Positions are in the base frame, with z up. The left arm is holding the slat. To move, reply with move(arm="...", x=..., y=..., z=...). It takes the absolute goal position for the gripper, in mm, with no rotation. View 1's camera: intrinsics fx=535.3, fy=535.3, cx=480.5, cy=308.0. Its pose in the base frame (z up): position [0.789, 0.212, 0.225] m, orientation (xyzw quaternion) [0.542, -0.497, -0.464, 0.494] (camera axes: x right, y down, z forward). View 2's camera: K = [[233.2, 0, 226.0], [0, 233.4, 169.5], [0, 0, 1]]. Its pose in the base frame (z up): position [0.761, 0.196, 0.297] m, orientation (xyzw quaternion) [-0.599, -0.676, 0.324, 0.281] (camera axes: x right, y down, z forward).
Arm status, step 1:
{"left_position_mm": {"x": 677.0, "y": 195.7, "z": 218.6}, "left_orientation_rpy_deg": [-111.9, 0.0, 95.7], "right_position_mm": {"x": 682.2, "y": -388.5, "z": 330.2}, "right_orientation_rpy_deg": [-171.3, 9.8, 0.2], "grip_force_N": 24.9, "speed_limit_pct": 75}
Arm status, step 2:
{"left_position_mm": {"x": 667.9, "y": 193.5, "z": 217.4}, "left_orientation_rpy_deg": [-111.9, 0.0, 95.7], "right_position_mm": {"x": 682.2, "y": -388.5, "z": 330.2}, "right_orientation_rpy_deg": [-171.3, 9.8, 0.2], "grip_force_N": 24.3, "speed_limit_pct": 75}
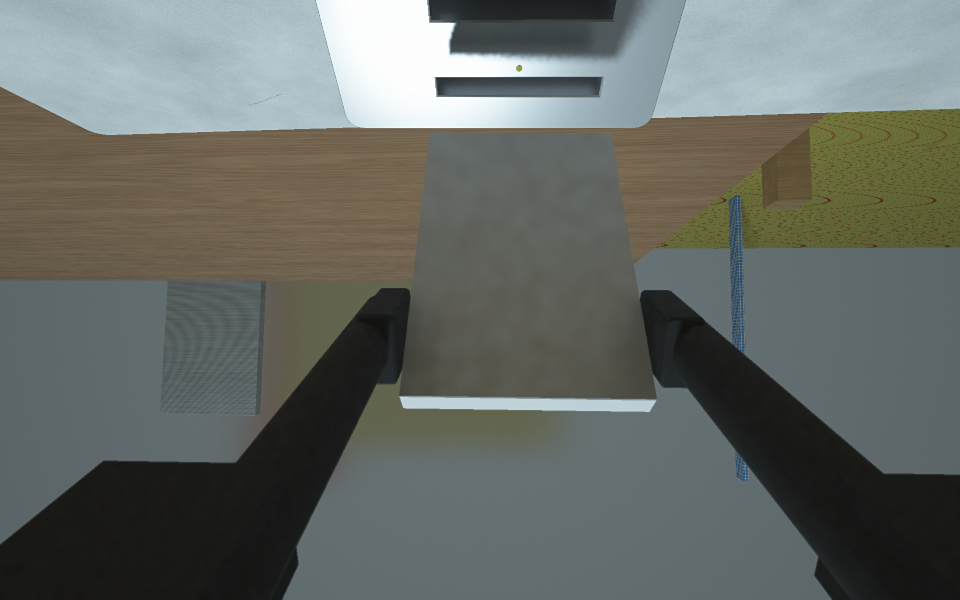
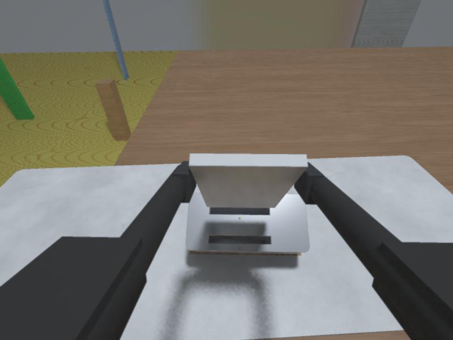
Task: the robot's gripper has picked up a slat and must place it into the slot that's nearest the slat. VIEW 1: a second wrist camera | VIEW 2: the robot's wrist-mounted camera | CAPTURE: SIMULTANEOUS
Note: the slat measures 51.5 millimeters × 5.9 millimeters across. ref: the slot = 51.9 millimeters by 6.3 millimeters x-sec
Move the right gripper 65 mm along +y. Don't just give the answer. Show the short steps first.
Now at {"x": 682.2, "y": -388.5, "z": 330.2}
Move by {"x": 0.0, "y": 65.0, "z": 0.0}
x: 682.2 + 0.0 = 682.2
y: -388.5 + 65.0 = -323.5
z: 330.2 + 0.0 = 330.2
=> move(arm="right", x=682.2, y=-323.5, z=330.2)

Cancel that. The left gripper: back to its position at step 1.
move(arm="left", x=677.0, y=195.7, z=218.6)
